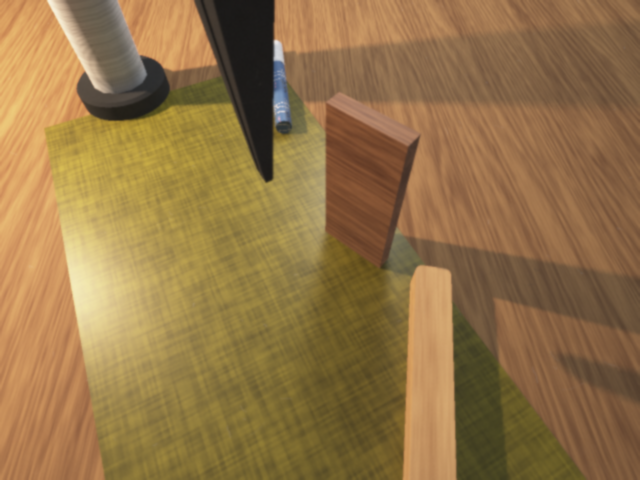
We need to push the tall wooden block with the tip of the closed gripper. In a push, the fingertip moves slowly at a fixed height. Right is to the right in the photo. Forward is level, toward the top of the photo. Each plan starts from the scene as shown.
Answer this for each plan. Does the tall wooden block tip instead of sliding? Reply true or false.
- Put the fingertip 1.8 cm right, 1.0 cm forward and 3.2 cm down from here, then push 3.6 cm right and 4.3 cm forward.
true
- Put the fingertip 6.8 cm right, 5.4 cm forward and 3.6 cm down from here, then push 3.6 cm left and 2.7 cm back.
true
